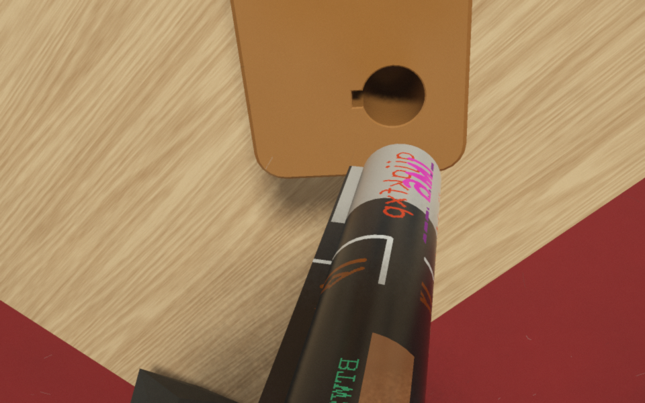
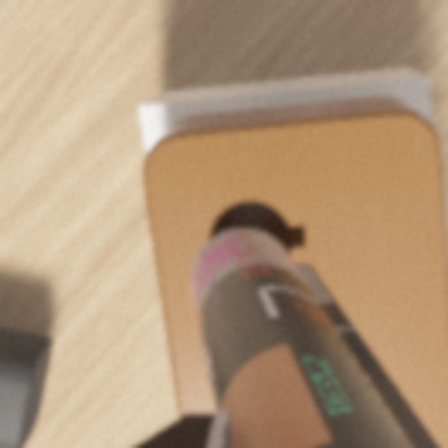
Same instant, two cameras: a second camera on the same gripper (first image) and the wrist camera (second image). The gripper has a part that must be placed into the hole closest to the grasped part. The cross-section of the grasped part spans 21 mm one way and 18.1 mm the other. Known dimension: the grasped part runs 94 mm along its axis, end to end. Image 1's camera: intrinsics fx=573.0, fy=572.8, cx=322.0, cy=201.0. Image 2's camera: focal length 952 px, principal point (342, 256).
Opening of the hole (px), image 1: (393, 97)
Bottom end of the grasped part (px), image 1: (400, 180)
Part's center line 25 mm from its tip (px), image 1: (388, 240)
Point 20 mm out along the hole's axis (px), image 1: (396, 123)
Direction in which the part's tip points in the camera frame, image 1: [0.21, -0.49, 0.84]
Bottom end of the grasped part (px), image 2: (241, 278)
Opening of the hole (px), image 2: (250, 241)
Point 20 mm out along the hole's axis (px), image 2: (248, 265)
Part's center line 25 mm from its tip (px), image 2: (260, 322)
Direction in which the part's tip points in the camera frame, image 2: [-0.21, -0.24, 0.95]
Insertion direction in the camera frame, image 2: [-0.07, -0.26, 0.96]
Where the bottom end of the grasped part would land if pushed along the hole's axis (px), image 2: (249, 223)
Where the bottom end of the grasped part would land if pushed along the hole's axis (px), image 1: (393, 110)
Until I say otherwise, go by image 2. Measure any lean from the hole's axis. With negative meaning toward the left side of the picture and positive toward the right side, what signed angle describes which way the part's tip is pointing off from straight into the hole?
-8°
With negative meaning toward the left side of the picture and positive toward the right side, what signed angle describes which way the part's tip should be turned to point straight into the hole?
+8°
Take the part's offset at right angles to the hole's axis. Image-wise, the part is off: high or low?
High
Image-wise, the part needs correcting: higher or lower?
Lower
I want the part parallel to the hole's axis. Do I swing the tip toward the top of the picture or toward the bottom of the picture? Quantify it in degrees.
0°
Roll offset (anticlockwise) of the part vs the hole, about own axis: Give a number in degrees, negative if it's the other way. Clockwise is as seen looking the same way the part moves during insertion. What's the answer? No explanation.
-5
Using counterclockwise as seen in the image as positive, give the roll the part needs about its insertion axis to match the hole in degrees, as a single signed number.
5
